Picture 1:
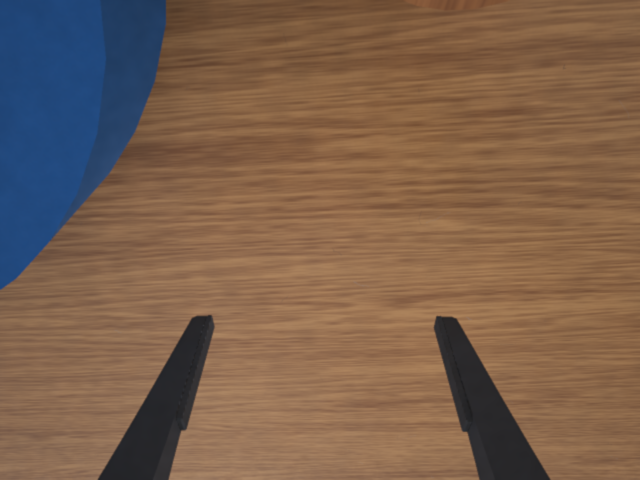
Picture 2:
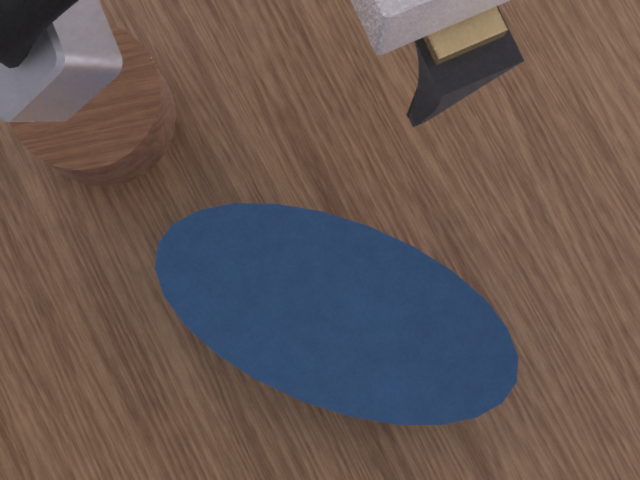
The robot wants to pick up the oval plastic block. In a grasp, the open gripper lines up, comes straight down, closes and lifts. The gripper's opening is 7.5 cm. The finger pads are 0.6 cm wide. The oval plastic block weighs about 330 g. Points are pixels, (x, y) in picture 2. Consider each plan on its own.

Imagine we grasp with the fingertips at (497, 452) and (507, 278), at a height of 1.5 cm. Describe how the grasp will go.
It slips out as the fingers close.

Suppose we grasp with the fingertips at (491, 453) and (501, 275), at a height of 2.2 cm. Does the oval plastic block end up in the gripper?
No
